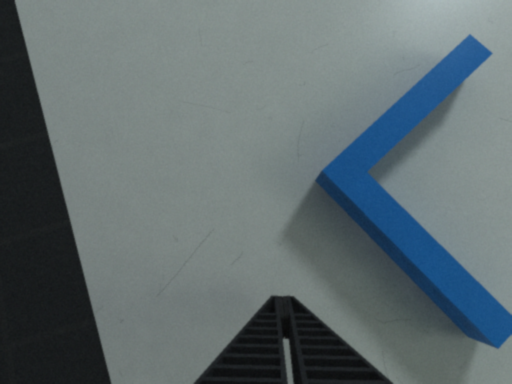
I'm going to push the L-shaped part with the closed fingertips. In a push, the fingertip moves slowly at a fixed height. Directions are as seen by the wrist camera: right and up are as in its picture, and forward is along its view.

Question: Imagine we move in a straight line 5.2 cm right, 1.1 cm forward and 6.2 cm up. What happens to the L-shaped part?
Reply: It slides, and turns clockwise by about 10° (seen from above).

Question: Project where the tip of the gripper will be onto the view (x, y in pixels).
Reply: [382, 178]

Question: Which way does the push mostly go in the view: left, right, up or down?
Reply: up

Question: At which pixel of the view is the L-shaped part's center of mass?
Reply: [408, 180]
